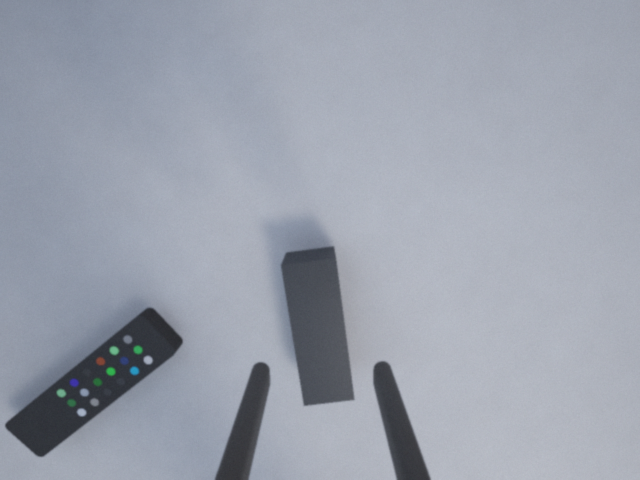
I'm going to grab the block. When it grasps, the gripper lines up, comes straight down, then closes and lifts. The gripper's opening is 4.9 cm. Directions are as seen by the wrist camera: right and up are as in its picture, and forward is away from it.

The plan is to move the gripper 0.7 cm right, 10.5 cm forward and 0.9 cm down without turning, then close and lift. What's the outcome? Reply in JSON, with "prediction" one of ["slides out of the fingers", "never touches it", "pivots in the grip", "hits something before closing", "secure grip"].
{"prediction": "hits something before closing"}

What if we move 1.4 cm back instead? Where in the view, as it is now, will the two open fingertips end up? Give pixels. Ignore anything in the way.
[266, 387] and [377, 386]

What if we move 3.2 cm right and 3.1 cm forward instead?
[334, 353] and [420, 353]

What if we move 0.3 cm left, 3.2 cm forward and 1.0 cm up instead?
[273, 335] and [359, 334]

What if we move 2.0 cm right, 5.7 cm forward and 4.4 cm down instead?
[314, 409] and [391, 408]
